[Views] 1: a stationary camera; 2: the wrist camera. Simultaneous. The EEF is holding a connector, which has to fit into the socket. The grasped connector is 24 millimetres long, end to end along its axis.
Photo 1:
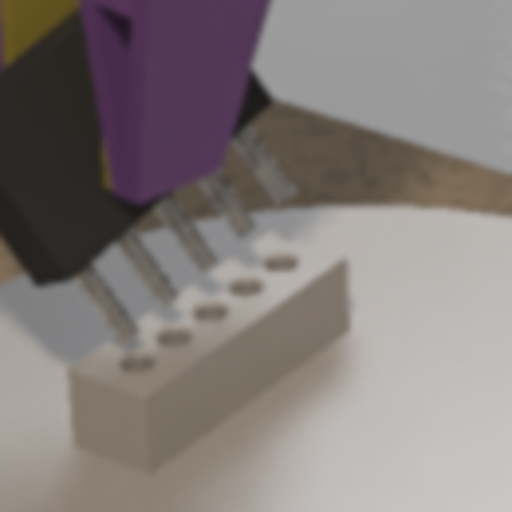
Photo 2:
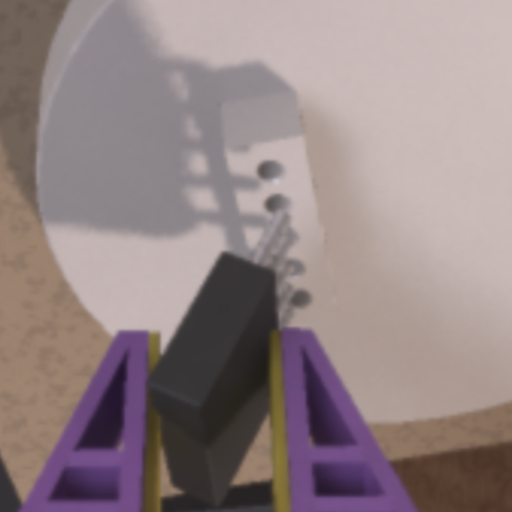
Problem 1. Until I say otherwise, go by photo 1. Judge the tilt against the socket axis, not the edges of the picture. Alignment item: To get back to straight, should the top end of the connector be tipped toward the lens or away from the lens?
The top end should be tipped 14° toward the lens.
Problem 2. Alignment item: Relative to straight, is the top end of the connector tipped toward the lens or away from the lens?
The top end is tipped 14° away from the lens.
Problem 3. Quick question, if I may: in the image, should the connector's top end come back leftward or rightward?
It should come back 31° rightward.
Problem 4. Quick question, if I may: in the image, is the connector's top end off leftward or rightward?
It is off 31° leftward.
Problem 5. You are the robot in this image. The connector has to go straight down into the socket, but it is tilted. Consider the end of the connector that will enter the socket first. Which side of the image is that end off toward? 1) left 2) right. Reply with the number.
2
